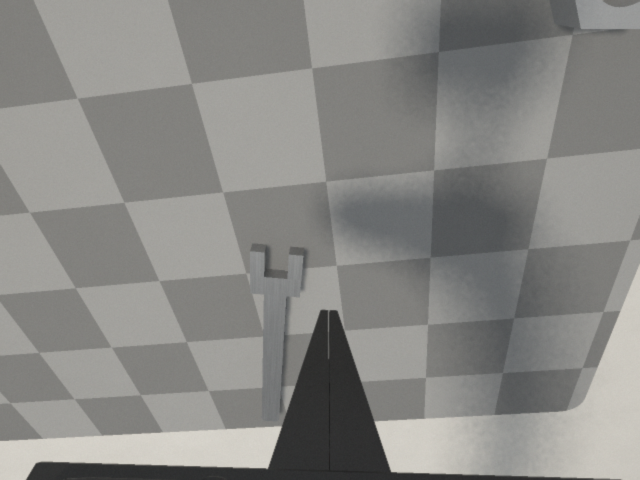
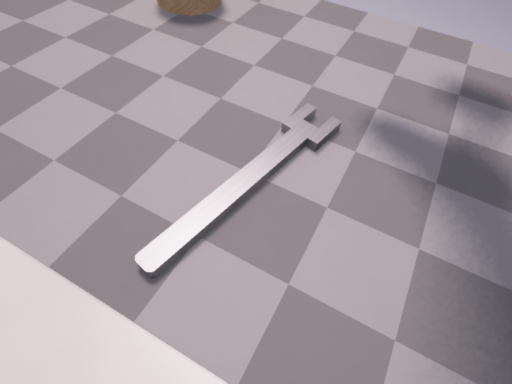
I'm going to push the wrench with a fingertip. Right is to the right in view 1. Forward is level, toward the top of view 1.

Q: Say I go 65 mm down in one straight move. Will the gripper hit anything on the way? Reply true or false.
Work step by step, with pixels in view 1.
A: Path of the gripper's tip: (328, 314) to (328, 200)
Height above the table: 108 mm to 42 mm
Nothing is in the way.
Answer: false
